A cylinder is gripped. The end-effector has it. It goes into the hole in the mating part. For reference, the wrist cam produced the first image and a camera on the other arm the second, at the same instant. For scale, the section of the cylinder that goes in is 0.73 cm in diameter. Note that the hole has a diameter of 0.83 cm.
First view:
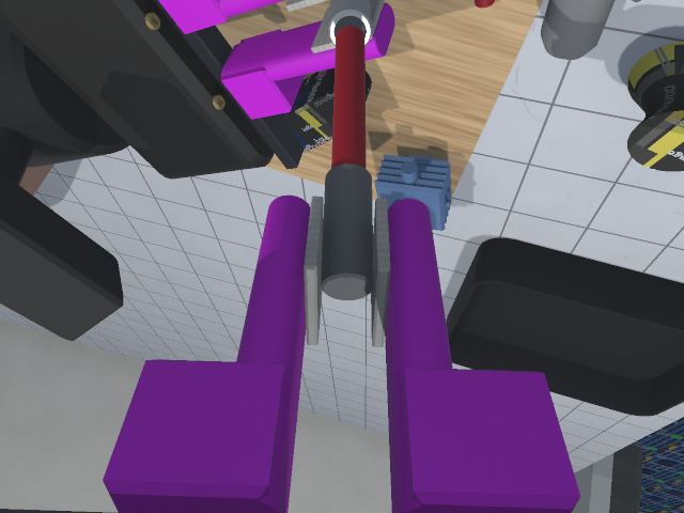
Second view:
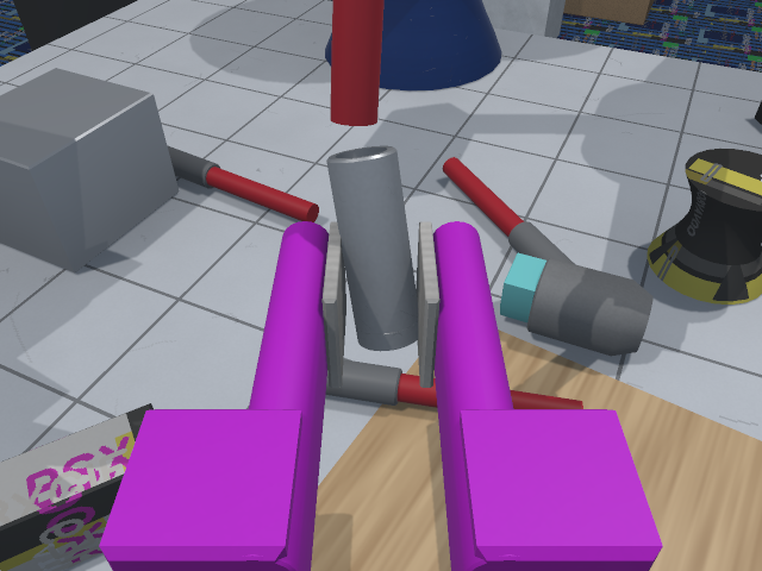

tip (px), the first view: (350, 38)
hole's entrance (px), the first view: (350, 31)
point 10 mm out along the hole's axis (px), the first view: (350, 49)
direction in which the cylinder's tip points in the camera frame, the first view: [0.02, -0.84, 0.54]
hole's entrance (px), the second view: (361, 152)
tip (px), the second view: (353, 120)
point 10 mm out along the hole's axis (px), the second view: (351, 86)
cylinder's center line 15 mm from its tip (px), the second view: (357, 16)
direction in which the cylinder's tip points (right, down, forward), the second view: [-0.06, 0.89, 0.45]
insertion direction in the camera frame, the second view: [0.14, 0.93, 0.34]
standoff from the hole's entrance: 5.0 mm
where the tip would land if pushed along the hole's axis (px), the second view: (358, 152)
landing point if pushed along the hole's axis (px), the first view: (350, 30)

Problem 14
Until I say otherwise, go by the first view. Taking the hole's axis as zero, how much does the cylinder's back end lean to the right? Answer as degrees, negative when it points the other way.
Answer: -1

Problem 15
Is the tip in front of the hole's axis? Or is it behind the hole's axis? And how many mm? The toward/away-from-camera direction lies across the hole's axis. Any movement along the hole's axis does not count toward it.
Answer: in front, 0.4 mm

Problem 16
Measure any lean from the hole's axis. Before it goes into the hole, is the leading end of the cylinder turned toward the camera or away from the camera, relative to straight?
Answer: toward

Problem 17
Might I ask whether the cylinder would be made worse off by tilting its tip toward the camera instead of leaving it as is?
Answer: Yes
